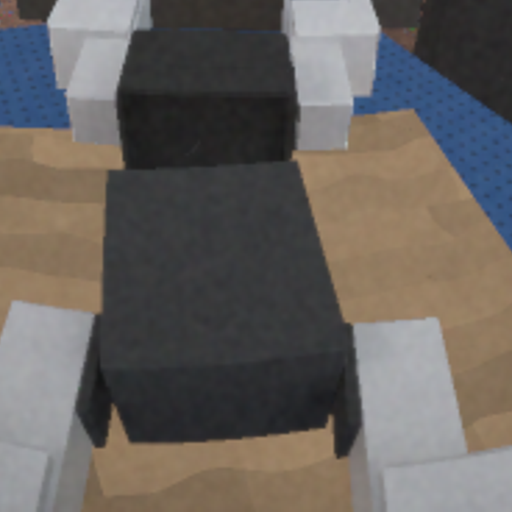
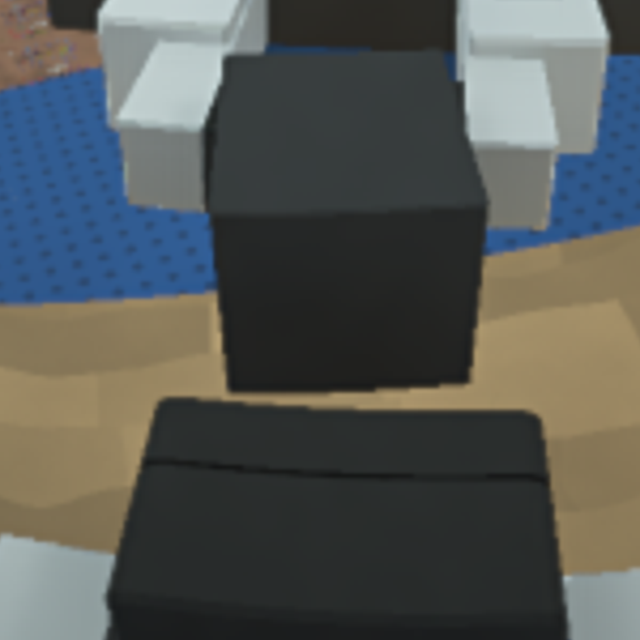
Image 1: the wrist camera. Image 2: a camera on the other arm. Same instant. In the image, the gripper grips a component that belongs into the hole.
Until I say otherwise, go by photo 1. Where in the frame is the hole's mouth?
(206, 155)
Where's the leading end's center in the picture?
(205, 223)
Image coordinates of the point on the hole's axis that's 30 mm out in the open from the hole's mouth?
(199, 260)
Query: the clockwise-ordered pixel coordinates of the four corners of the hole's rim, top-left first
(121, 92), (289, 97), (281, 205), (134, 201)
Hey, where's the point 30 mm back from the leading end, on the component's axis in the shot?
(221, 360)
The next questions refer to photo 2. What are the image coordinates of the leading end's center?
(350, 311)
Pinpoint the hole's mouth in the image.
(348, 514)
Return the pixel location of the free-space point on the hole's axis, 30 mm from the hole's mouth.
(359, 330)
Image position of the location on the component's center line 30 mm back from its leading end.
(336, 173)
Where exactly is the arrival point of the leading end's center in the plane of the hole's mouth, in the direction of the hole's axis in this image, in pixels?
(338, 477)
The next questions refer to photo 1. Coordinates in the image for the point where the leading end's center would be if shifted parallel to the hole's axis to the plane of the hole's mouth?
(210, 132)
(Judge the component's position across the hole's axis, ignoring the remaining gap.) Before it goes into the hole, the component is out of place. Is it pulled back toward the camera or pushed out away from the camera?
Pulled back
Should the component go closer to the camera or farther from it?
Farther
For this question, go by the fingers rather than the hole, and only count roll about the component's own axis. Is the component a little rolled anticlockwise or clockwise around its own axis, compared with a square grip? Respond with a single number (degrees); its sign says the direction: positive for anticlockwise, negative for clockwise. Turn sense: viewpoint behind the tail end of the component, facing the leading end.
0.0
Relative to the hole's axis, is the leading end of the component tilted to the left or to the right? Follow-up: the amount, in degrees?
Left, 6.9 deg
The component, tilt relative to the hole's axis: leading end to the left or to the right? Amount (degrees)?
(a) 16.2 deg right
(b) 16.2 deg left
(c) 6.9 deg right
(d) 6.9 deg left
d
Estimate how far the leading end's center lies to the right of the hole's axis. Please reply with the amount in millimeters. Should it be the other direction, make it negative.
1
